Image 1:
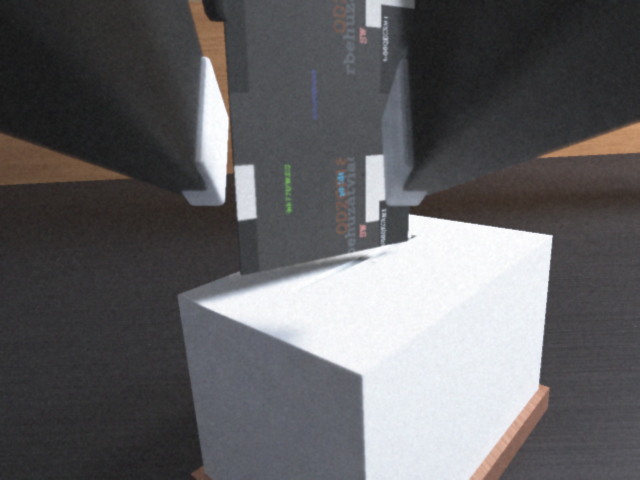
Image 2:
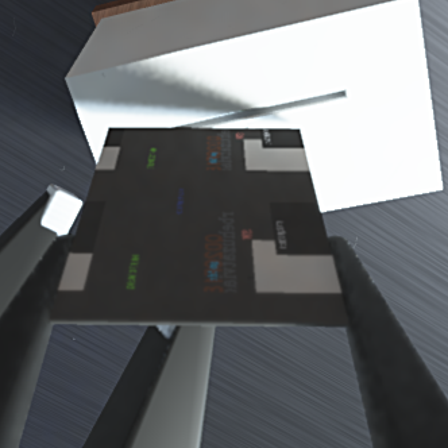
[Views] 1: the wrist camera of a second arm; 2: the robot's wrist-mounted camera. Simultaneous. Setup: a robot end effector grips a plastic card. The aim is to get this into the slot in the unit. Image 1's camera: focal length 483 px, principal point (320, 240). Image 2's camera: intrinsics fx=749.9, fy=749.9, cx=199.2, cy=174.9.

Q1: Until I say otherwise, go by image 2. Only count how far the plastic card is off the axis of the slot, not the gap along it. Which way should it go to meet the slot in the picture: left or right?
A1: Right
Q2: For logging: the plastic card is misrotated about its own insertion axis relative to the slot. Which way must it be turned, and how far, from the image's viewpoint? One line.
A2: counterclockwise 14.9 degrees
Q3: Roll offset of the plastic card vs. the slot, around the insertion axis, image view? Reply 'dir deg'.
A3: cw 14.9
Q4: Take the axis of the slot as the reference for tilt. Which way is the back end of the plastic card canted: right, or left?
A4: It's canted right.
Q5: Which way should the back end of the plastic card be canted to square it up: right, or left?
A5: It should be canted left.
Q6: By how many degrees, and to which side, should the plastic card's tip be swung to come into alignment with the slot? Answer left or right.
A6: 3.0 degrees, right
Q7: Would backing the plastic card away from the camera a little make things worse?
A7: Yes
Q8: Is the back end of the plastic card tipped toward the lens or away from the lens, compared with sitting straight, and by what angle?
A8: Toward the lens, 1.6°
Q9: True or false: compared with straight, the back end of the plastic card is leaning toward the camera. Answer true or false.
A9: true
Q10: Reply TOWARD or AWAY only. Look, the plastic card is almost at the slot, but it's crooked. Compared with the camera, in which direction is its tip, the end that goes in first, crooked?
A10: AWAY
